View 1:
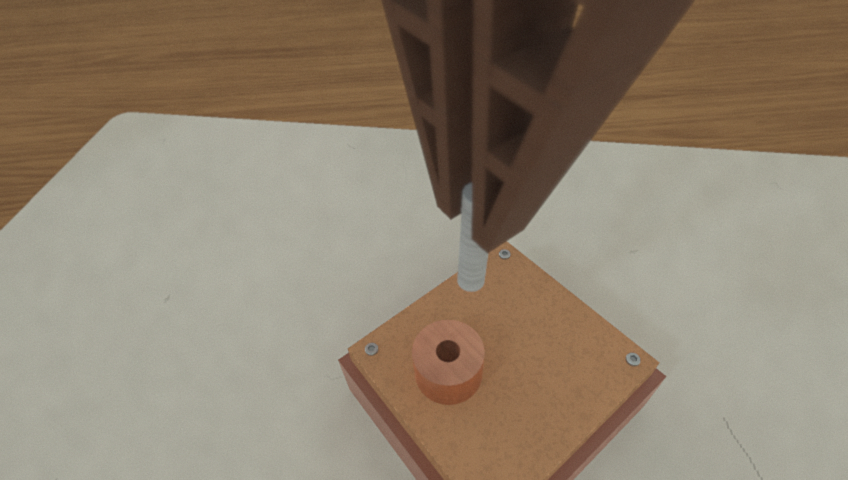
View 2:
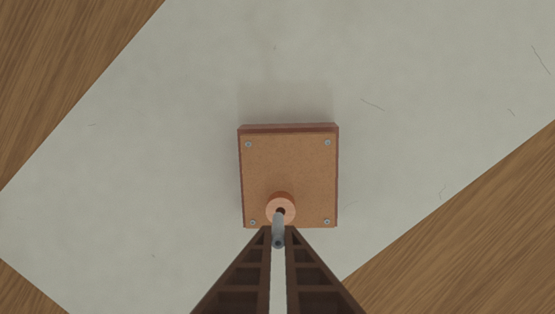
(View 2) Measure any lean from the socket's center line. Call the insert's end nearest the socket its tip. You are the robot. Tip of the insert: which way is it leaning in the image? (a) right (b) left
b
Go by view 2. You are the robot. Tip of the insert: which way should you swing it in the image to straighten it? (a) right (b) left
a
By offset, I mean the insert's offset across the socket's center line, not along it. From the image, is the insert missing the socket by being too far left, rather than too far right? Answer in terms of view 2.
Yes
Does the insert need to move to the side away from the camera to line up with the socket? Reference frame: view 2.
Yes
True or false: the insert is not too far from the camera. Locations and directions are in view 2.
True
